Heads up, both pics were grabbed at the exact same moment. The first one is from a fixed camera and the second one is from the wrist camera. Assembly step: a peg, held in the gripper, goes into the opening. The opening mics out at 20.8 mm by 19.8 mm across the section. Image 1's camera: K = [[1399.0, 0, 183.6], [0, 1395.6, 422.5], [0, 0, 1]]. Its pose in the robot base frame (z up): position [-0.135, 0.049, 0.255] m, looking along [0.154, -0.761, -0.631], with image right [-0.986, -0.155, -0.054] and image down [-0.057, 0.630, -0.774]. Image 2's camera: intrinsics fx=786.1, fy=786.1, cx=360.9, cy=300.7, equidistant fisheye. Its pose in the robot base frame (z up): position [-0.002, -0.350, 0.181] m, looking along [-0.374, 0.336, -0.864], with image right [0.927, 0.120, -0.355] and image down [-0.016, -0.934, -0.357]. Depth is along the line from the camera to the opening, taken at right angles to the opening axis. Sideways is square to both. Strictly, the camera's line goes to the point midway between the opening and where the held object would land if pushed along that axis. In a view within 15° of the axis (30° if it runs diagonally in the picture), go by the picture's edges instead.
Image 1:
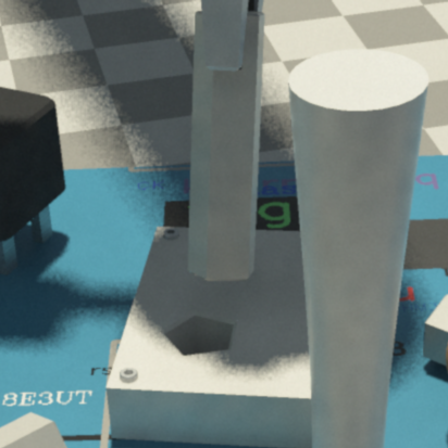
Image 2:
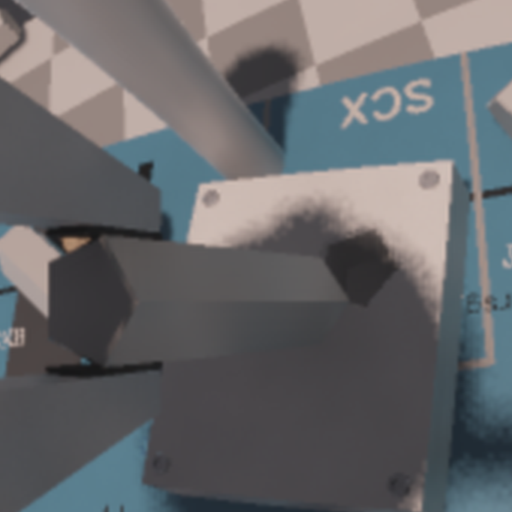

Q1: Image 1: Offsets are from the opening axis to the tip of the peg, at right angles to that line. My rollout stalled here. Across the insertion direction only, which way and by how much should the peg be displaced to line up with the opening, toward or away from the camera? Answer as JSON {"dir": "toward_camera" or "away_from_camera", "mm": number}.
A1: {"dir": "toward_camera", "mm": 13}
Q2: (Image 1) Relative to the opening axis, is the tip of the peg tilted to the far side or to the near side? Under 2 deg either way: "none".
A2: near side
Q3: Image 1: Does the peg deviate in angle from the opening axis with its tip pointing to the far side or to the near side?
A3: near side
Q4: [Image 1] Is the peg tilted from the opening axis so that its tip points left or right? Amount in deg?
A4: 5 deg left
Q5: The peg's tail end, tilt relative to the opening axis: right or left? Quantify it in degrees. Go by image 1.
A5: 5 deg right
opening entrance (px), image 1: (200, 333)
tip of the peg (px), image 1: (222, 274)
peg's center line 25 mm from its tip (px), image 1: (225, 189)
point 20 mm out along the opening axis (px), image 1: (197, 275)
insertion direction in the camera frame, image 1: [0.05, 0.77, 0.63]
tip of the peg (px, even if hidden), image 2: (309, 301)
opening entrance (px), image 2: (355, 266)
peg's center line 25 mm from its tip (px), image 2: (253, 301)
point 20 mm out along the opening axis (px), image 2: (323, 230)
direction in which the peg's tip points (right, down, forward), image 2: [0.39, 0.00, 0.92]
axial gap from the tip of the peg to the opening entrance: 12 mm
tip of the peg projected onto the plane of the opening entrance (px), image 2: (329, 318)
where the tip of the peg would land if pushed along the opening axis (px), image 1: (223, 307)
